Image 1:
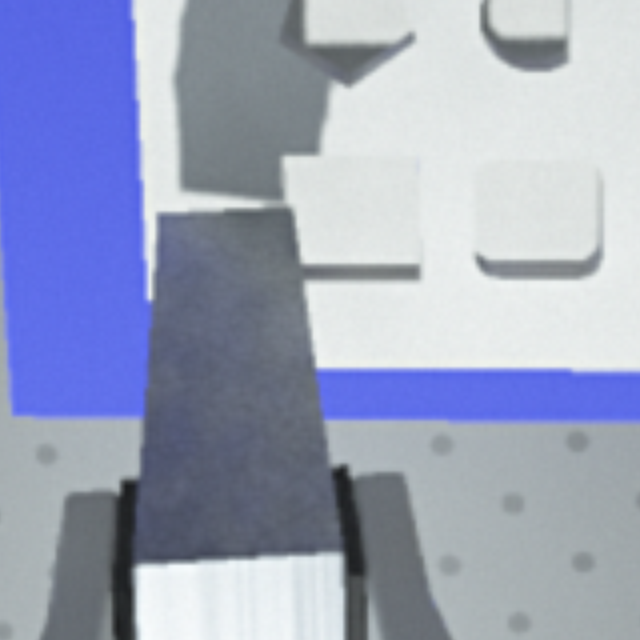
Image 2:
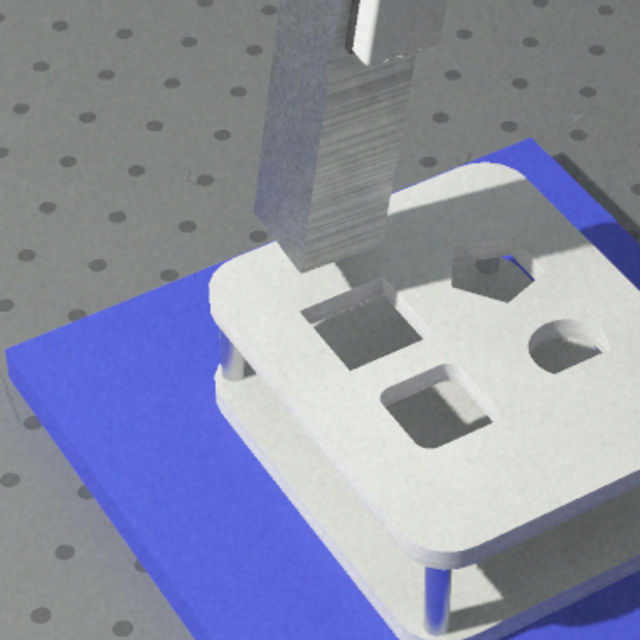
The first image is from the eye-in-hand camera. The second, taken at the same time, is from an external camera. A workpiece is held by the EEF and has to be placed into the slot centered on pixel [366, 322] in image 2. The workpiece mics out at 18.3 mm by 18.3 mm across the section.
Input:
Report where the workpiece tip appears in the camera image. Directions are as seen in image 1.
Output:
(227, 274)
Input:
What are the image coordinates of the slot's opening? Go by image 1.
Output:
(352, 219)
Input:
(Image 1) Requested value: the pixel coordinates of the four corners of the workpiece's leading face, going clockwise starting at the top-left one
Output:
(156, 212), (293, 204), (297, 335), (162, 343)
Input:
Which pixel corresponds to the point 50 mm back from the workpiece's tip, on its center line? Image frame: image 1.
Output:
(236, 511)
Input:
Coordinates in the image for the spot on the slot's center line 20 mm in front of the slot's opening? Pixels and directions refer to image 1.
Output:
(350, 298)
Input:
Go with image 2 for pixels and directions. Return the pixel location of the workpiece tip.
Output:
(317, 228)
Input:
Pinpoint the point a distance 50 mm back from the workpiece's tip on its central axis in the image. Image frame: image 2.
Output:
(346, 34)
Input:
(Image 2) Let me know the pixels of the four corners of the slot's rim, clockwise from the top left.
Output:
(298, 311), (383, 276), (435, 334), (350, 371)
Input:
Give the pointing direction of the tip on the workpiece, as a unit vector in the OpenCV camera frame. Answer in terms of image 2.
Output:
[-0.12, 0.64, 0.76]
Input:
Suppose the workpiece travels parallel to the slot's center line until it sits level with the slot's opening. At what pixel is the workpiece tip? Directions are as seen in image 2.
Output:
(318, 275)
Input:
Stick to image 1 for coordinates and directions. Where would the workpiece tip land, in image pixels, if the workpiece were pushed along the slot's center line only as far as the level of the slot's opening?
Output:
(236, 227)
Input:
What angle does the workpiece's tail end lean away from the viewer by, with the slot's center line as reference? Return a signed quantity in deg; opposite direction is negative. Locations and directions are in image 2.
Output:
-4
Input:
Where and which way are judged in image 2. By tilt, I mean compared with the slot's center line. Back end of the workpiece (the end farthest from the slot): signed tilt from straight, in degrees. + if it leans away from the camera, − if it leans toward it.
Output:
-4°
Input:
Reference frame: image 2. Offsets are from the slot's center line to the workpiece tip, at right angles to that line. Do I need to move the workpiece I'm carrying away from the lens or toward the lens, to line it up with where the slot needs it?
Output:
I need to move it toward the lens.
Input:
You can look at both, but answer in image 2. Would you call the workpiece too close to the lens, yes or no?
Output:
No
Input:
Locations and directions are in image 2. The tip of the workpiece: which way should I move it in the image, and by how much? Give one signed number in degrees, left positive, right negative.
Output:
-7°
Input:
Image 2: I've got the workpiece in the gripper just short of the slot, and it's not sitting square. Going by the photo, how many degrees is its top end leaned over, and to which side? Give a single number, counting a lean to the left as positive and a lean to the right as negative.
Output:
-7°
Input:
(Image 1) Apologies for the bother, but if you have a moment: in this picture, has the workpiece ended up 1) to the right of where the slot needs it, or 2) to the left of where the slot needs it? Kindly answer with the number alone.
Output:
2
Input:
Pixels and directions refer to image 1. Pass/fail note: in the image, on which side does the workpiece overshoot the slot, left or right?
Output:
Left
